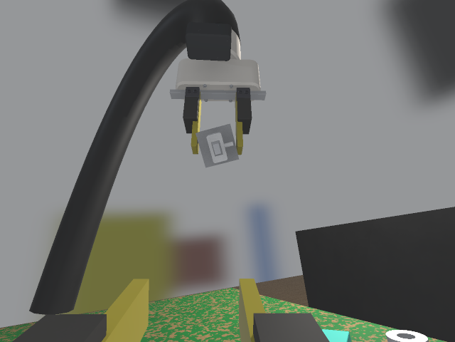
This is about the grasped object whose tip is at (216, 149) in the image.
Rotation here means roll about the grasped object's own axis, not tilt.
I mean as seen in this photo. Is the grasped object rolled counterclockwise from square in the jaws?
yes
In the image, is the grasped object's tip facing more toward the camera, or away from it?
toward
